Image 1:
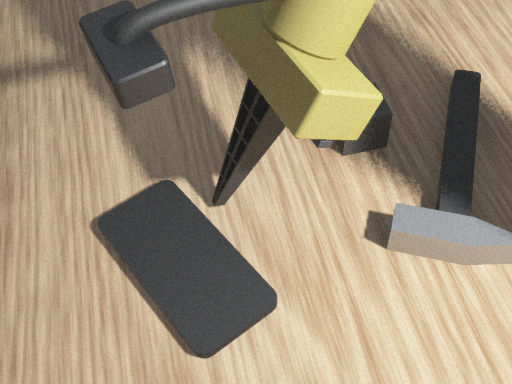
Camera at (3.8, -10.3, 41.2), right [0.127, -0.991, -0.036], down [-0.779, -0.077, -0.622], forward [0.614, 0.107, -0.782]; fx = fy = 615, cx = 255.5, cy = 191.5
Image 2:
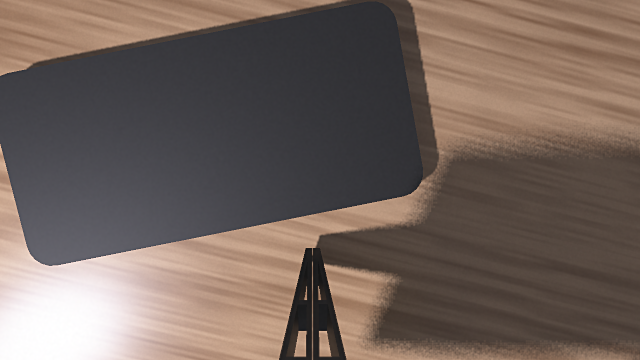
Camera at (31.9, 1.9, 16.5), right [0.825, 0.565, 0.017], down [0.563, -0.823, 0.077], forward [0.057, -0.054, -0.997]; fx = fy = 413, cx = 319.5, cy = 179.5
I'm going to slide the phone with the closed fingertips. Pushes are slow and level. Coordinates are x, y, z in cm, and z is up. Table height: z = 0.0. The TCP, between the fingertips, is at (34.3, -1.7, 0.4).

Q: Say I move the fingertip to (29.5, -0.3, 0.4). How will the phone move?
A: It slides along with almost no turn.

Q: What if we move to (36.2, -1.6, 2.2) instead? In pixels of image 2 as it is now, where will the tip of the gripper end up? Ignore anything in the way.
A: (357, 298)
